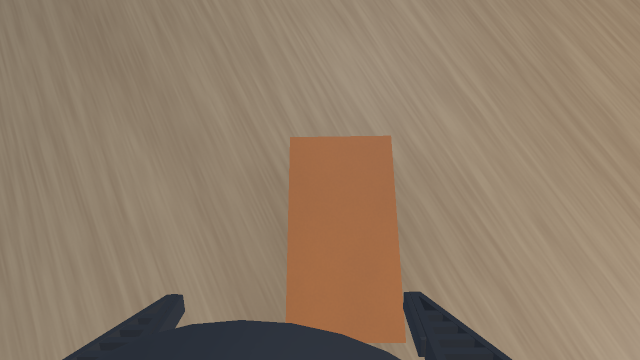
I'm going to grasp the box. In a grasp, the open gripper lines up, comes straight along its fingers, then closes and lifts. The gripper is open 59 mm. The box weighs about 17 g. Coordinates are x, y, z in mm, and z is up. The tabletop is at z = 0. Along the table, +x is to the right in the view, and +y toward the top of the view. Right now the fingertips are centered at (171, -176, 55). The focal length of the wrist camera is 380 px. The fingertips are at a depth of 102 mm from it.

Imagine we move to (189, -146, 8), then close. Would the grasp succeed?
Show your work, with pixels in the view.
Open fingertips: (275, 228) and (419, 225)
Their height above the table: 8 mm
Way in: clear.
The fingers overlap it by 18 mm from their tips.
Width at the pads: 41 mm
Once gripped, the pads press on it head-on.
Weight: about 17 g
Center of mass: (341, 235)
The pads can hold that.
Answer: Yes

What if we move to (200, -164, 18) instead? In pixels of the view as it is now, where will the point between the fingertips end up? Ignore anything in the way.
(379, 268)
